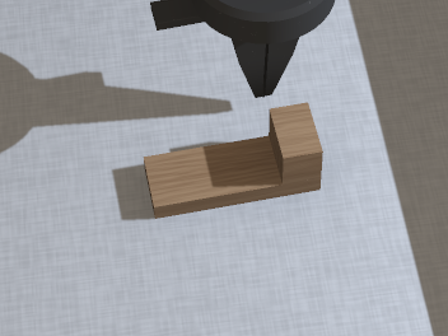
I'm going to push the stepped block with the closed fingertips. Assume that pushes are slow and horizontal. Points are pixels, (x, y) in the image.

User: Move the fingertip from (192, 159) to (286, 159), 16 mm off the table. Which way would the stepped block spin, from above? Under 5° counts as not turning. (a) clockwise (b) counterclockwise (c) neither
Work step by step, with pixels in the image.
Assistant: In the image, it goes mostly right.
The center of mass is at (252, 163).
The push's line passes through the center of mass.
Pushing right, through the center of mass, slides it with almost no turn.
Answer: c
